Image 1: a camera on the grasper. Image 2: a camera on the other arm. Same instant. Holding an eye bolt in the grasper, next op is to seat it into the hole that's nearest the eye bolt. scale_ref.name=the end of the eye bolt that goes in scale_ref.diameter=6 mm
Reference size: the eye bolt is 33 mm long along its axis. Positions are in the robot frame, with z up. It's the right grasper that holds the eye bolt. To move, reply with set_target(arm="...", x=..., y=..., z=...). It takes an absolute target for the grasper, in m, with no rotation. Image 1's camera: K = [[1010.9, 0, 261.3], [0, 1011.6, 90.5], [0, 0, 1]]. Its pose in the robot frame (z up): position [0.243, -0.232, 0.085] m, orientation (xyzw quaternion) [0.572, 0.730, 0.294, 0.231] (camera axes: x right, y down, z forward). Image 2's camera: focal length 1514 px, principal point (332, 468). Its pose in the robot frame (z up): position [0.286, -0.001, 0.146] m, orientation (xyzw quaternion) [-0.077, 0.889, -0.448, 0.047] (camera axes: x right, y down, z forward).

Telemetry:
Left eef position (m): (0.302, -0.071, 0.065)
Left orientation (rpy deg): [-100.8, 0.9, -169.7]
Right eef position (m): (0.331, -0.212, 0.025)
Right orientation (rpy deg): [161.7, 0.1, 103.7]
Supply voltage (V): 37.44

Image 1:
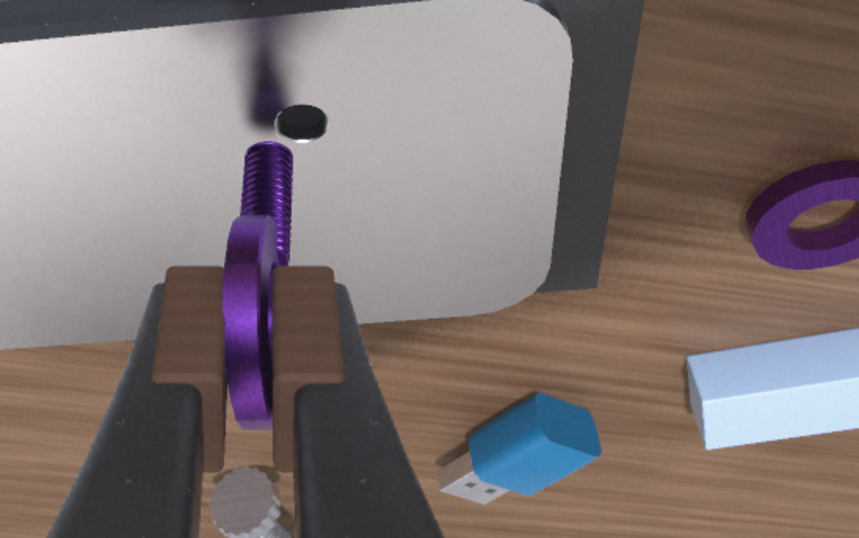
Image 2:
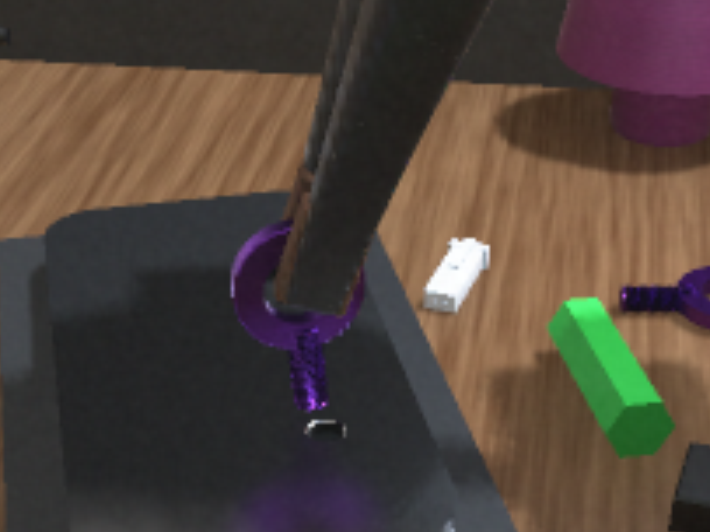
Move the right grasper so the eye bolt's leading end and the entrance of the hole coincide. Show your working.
Now at (0.331, -0.212, 0.025)
Move by (-0.003, 0.003, -0.003)
x: 0.331 - 0.003 = 0.328
y: -0.212 + 0.003 = -0.209
z: 0.025 - 0.003 = 0.022
Final answer: set_target(arm="right", x=0.328, y=-0.209, z=0.022)
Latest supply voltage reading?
37.44 V
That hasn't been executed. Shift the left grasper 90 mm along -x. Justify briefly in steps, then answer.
Now at (0.302, -0.071, 0.065)
Move by (-0.090, 0.000, 0.000)
x: 0.302 - 0.090 = 0.212
y: -0.071 + 0.000 = -0.071
z: 0.065 + 0.000 = 0.065
Final answer: set_target(arm="left", x=0.212, y=-0.071, z=0.065)
